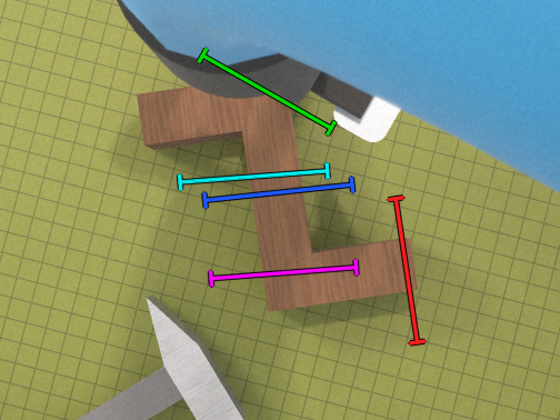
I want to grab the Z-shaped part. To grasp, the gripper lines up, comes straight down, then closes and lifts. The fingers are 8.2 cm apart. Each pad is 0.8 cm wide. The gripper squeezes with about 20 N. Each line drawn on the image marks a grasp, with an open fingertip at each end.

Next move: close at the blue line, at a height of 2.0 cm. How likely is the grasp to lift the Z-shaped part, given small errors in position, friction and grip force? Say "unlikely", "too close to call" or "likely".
likely
